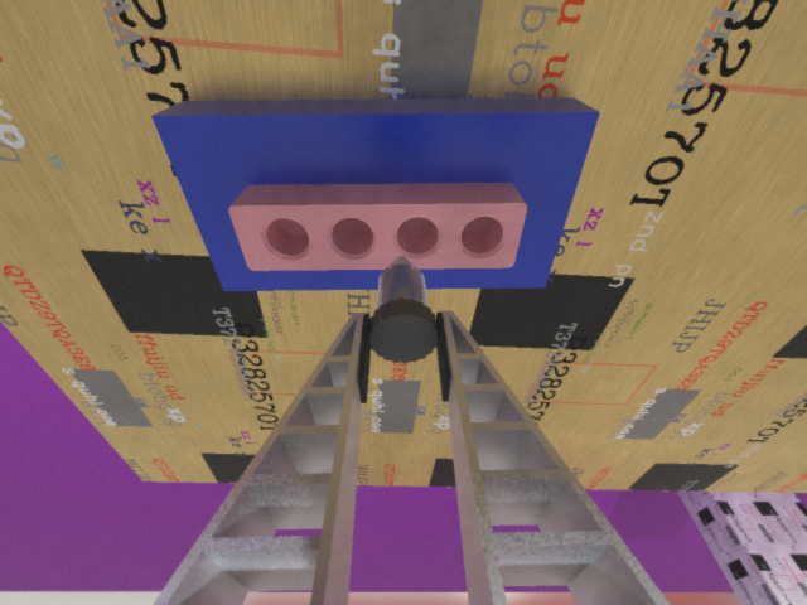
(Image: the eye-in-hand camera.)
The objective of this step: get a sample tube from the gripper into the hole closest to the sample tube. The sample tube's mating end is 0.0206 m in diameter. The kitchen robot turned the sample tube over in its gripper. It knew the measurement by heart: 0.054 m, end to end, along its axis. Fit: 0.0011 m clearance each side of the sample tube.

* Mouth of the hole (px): (417, 238)
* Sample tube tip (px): (400, 260)
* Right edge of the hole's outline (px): (438, 237)
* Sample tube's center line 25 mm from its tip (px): (402, 292)
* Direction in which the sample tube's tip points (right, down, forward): [-0.03, -0.64, 0.77]
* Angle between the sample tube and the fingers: 1°
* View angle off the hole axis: 30°
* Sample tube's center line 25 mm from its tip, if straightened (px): (401, 292)
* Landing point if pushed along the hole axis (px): (400, 234)
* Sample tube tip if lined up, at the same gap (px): (419, 264)
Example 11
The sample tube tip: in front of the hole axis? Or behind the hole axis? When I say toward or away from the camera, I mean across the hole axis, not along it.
In front
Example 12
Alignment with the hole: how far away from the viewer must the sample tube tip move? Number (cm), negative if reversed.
+0.27
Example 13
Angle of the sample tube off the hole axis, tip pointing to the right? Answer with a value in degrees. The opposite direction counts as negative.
-1
